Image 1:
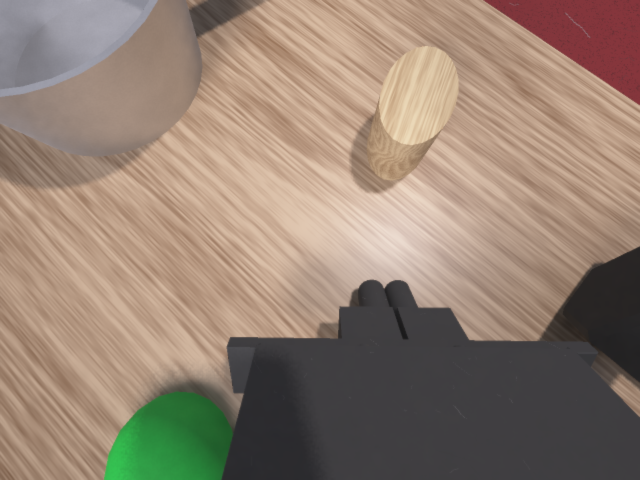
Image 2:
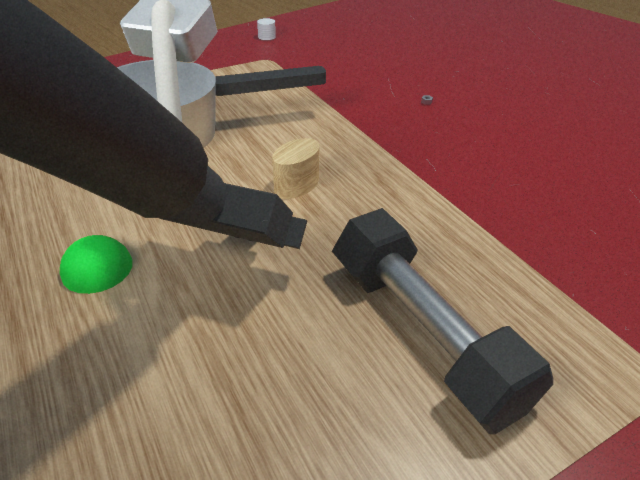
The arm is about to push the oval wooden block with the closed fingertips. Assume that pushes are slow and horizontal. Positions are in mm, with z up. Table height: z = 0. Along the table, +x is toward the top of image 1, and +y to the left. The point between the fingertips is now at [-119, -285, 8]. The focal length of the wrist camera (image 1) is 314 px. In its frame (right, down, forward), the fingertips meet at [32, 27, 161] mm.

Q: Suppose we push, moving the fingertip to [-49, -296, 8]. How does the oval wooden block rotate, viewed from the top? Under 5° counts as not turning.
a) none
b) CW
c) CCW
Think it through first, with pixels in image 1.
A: The push goes from [383, 292] to [397, 167].
In image 1, it goes mostly up.
The center of mass is at [407, 118]. Projected to the push's height, it's at [401, 131].
The push's line passes through the center of mass.
Pushing up, through the center of mass, slides it with almost no turn.
Answer: a
